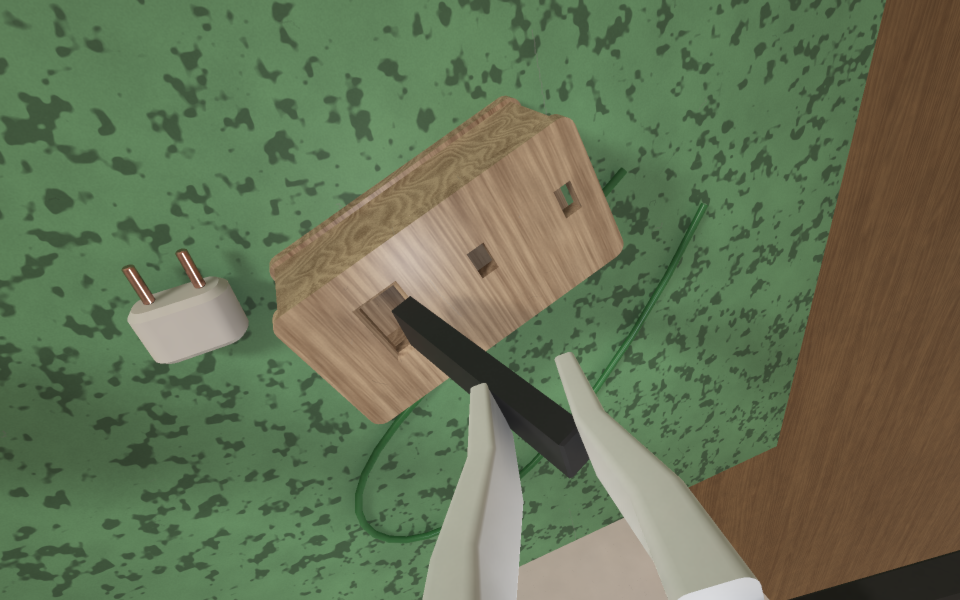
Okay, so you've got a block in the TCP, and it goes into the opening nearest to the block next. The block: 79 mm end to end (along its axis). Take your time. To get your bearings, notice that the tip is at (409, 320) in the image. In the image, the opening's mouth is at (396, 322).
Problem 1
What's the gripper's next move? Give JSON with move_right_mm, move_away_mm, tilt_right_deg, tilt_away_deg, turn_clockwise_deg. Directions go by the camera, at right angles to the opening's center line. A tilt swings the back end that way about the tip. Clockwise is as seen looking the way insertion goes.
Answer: {"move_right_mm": -4.4, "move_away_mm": 5.2, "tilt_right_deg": -18, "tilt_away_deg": -8, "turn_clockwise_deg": -8}
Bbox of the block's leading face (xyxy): [392, 297, 424, 340]
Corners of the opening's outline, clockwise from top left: (359, 312), (394, 287), (431, 332), (399, 355)
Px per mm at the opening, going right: 2.7
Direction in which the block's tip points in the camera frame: [-0.65, -0.42, 0.64]
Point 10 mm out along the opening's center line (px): (403, 336)
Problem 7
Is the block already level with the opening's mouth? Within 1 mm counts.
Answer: No
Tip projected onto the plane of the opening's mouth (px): (402, 307)
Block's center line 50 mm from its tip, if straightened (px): (452, 407)
